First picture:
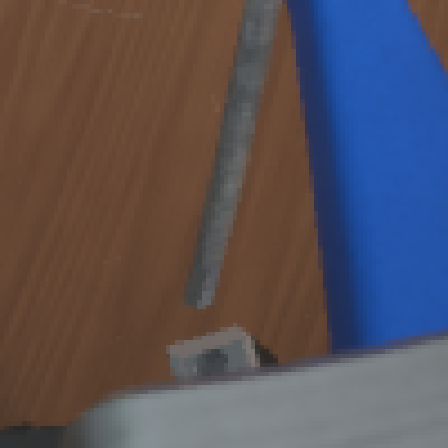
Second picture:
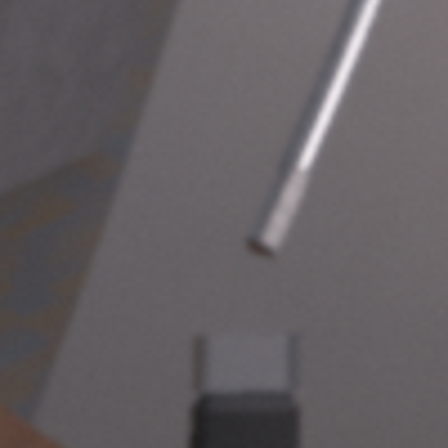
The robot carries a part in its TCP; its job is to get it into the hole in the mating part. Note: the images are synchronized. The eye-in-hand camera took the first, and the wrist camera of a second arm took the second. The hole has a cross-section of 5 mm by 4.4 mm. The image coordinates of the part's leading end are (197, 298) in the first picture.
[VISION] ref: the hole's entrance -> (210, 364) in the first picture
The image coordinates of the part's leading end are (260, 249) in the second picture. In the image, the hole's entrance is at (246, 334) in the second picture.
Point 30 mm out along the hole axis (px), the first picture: (143, 316)
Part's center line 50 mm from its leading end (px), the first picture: (252, 58)
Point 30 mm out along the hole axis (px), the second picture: (247, 55)
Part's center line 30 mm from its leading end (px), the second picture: (354, 33)
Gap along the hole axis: 9.5 mm
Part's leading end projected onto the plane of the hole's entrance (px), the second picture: (258, 334)
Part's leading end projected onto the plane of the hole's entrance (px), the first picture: (216, 314)
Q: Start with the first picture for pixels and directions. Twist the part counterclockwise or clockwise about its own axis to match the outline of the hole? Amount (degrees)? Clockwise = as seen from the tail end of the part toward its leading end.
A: Unclear from this view: probably between 47.0° clockwise and 6.0° clockwise. A closer look or another angle would help.
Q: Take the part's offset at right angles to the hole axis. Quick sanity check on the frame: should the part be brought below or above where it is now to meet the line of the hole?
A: Below
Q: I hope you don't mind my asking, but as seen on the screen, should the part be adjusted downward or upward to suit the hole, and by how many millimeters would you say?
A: Downward, 7.8 mm
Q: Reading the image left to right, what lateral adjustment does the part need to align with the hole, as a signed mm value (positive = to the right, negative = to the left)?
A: -2.0 mm
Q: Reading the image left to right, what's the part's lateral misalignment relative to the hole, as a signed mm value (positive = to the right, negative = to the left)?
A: +2.0 mm
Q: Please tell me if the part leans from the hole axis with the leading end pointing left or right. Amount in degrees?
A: Left, 24.7°
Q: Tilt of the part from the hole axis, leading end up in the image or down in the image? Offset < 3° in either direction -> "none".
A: Down
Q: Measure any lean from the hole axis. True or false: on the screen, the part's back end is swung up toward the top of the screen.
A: True
